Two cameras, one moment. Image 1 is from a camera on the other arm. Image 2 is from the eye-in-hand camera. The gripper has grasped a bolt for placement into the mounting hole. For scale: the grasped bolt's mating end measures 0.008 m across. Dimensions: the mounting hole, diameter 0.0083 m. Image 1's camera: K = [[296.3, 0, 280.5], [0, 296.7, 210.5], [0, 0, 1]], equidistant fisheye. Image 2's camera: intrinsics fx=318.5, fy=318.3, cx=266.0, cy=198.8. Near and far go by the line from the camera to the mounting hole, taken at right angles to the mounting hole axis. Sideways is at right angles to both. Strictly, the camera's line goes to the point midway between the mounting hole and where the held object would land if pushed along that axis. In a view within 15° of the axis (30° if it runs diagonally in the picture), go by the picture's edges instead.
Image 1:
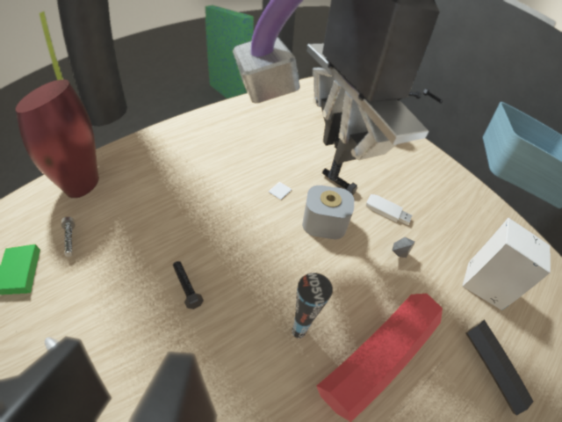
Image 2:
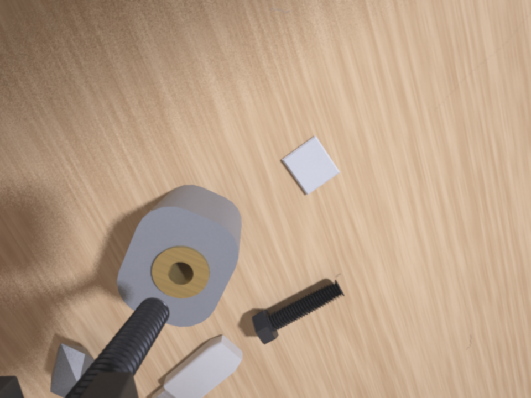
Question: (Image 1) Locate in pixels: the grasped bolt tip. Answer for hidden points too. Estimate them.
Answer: (333, 177)
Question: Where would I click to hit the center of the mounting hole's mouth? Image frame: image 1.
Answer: (331, 198)
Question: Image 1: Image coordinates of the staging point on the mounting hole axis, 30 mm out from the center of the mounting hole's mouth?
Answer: (337, 171)
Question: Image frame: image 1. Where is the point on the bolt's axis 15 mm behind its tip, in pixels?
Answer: (337, 164)
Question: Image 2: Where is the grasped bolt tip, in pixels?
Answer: (154, 310)
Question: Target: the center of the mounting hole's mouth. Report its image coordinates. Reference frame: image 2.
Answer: (180, 273)
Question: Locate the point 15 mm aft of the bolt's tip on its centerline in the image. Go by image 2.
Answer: (123, 354)
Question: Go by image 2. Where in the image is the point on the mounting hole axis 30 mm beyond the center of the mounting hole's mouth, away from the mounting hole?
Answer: (152, 336)
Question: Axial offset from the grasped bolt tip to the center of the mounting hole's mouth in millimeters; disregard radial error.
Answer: 25.2 mm
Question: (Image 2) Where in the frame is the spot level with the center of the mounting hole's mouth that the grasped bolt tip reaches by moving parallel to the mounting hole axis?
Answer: (178, 263)
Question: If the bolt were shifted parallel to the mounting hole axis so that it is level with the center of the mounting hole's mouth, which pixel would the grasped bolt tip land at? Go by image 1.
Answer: (327, 199)
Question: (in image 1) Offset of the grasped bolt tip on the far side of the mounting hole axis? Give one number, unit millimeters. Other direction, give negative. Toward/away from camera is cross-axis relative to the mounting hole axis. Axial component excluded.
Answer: -2.4
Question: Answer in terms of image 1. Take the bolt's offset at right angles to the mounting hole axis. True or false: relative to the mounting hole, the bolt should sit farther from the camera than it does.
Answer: True
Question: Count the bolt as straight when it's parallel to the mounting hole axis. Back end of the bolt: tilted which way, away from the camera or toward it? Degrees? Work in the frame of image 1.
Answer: Toward the camera, 6°
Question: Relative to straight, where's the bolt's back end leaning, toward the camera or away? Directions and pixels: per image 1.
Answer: It's leaning toward the camera.
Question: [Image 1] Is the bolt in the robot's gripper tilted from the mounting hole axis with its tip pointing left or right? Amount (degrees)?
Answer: Left, 3°
